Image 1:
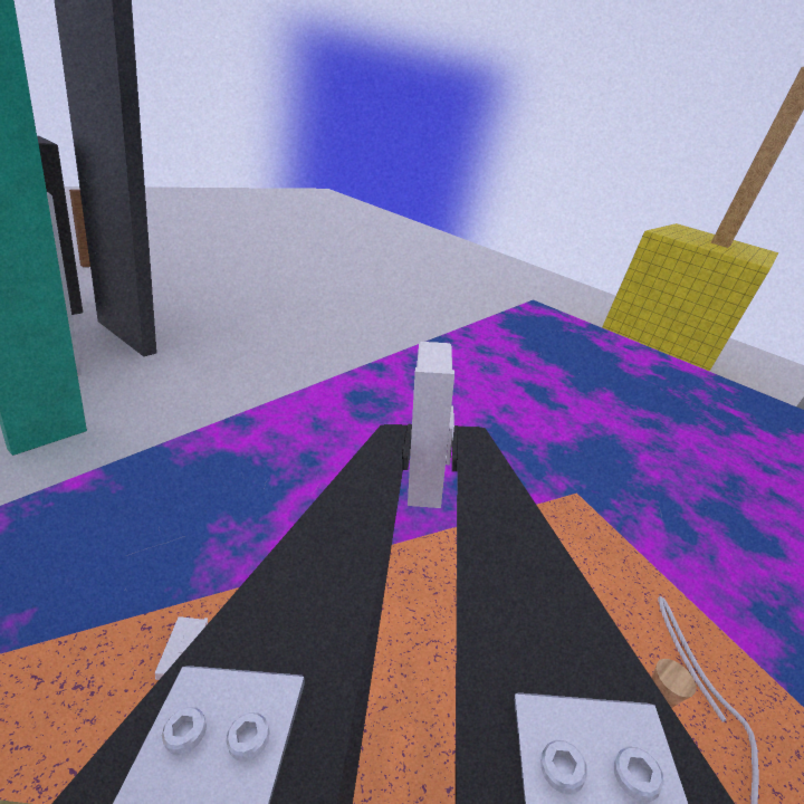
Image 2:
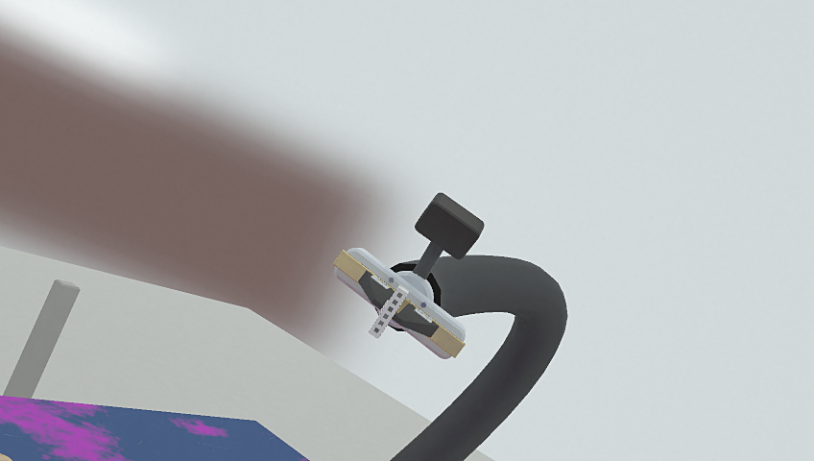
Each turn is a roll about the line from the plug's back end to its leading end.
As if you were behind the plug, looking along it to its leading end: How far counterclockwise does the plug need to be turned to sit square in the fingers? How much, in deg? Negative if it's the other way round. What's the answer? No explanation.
4
